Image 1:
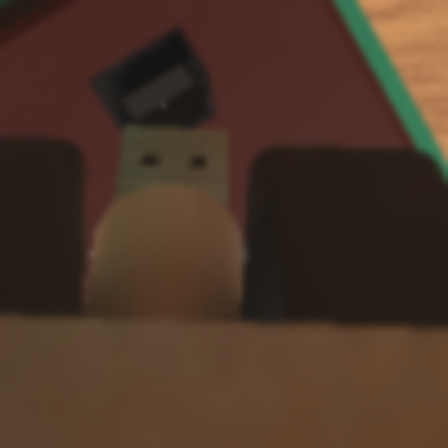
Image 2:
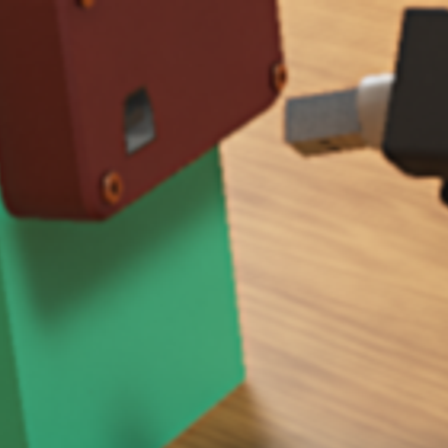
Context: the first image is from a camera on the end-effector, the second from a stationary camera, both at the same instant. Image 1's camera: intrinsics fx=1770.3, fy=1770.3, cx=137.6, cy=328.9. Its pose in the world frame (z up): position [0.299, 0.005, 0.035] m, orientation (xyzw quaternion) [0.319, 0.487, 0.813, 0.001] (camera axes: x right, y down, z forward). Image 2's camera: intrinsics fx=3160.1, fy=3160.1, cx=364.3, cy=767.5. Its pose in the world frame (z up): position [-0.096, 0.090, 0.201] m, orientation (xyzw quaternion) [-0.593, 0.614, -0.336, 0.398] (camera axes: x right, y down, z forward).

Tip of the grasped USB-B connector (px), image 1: x=175, y=169
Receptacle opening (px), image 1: x=158, y=94
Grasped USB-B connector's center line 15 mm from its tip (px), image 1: x=167, y=268
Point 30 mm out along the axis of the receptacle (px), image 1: x=169, y=190
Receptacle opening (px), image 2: x=138, y=119
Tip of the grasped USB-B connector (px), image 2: x=291, y=127
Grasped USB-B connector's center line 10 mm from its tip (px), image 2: x=355, y=117
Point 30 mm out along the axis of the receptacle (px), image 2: x=317, y=125
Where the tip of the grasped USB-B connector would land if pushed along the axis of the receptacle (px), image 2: x=136, y=121
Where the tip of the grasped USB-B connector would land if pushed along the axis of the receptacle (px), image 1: x=165, y=88
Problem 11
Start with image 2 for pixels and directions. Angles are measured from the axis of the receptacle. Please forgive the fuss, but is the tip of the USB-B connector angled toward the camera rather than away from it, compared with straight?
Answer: Yes
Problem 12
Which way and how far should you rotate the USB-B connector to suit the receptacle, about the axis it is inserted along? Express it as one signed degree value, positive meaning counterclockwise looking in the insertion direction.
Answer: +33°
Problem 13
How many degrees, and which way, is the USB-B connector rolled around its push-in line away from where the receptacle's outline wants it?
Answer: 33° clockwise.
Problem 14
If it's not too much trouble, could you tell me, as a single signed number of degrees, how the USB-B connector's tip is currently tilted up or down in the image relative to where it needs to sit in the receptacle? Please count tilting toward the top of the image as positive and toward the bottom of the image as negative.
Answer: -10°
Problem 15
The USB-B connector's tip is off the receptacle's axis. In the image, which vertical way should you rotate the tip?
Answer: Up
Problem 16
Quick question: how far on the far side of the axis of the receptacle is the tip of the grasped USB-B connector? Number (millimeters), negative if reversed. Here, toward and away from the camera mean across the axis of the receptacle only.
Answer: -0.7
